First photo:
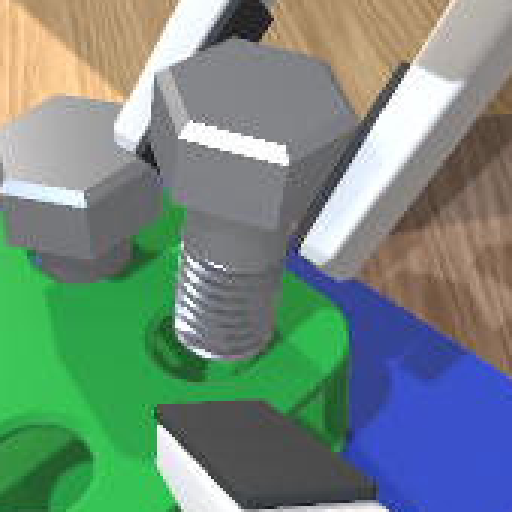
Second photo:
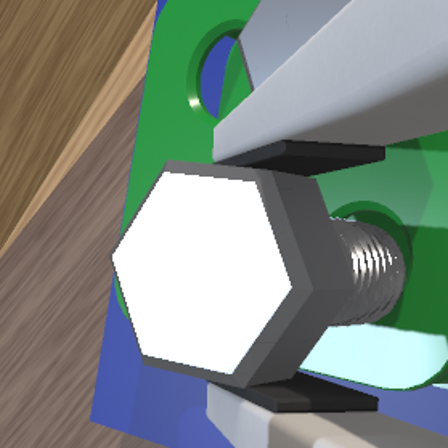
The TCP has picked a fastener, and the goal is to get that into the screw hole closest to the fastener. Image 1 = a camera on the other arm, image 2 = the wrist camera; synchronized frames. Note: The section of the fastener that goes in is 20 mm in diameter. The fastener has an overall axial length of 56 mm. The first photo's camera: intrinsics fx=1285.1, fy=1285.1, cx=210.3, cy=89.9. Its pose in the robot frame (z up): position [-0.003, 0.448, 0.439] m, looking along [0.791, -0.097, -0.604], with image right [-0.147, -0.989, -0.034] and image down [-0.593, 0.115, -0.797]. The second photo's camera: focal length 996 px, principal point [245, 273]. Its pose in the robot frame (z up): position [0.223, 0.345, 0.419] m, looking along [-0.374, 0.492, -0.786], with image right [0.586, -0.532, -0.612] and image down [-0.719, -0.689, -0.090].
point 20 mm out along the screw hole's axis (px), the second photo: [300, 249]
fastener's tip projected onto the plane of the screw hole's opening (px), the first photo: [221, 335]
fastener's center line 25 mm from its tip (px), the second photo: [298, 272]
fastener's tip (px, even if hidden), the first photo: [221, 326]
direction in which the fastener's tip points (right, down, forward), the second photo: [0.52, 0.00, 0.85]
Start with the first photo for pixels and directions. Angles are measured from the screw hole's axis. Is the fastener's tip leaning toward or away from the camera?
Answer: It's leaning toward the camera.
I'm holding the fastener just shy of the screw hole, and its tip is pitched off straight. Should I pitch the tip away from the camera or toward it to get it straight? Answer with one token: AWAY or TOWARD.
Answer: AWAY
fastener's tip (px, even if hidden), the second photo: [359, 272]
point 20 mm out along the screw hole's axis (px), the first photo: [201, 261]
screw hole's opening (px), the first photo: [205, 335]
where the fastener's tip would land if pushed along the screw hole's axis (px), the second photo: [366, 274]
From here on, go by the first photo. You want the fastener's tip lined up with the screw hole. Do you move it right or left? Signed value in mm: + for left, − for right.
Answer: 3
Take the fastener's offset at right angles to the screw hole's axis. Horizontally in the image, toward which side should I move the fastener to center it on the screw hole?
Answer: The left.
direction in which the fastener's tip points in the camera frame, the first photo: [-0.10, 0.82, 0.57]
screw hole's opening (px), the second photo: [358, 261]
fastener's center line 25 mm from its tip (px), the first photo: [236, 228]
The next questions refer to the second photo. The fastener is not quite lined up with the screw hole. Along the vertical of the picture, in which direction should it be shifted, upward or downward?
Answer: Upward
